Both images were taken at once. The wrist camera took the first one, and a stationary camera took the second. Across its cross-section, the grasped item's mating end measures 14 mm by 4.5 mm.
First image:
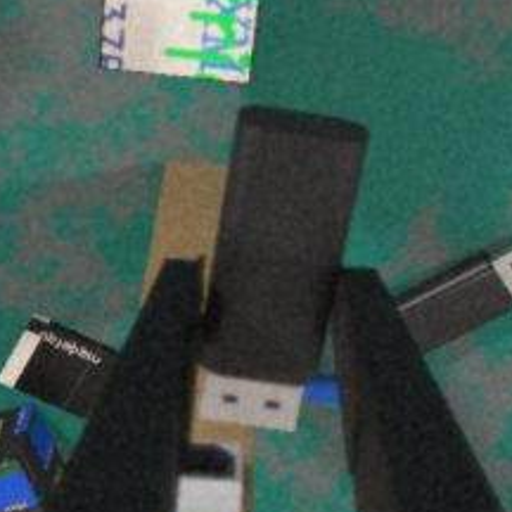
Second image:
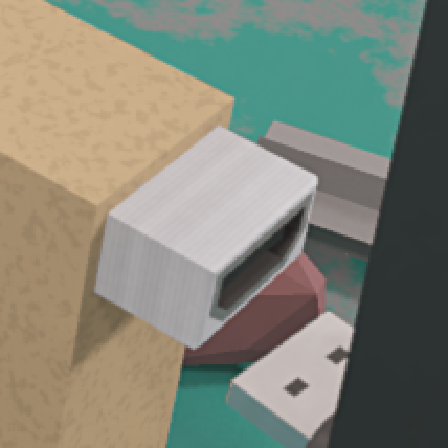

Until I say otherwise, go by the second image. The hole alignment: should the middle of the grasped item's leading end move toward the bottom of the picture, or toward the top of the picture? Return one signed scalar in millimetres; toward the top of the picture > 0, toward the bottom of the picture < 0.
7.2
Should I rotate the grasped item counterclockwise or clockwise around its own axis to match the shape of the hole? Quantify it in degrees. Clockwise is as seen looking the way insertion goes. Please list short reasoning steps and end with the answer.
Across its tip, its midline runs from [225, 398] to [321, 327]
Matched to the hole, that would run from [225, 398] to [321, 327]
So it's rolled about 0°
Answer: 0 degrees
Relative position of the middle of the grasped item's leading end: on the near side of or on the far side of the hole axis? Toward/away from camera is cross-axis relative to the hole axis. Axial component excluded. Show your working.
The second image: tip at [274, 362], hole at [259, 262]
The first image: tip at [246, 416], hole at [179, 458]
Let g be the gap along the axis, d the offset away from the second image's camera, and s the offset downward in the second image
s ≈ 7.2 mm
In the second image it looks 5.2 mm out along the axis: 0.95 g + 0.32 d - 0.01 s = 5.2
In the first image it looks 9.8 mm across the axis (right is positive): -0.7 d + 0.71 s = 9.8
Solving: g = 7.8 mm, d = -6.7 mm
Answer: Near side
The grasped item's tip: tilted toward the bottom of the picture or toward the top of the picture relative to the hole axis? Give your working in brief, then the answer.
Tip at [274, 362]
10 mm back along its center line: [363, 427]
If it were straight, that would be at [371, 417]
The difference has a component of 12.1 px toward the bottom of the picture
At about 11.67 px/mm, that's 12.1 / 11.67 = 1.0 mm
Its back end leans asin(1.0 / 10) = 6° that way, so its tip points toward the top of the picture
Answer: Up
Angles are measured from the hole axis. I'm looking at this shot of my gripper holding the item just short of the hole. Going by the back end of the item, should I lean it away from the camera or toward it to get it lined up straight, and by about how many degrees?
Away from the camera, 3°
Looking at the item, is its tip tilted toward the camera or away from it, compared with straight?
away
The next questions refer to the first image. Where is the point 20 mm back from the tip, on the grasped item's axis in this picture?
[269, 300]
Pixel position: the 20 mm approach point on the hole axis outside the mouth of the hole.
[183, 347]
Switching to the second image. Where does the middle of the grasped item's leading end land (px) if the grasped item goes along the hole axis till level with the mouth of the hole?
[201, 320]
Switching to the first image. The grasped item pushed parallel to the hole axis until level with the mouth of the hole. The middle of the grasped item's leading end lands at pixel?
[244, 458]
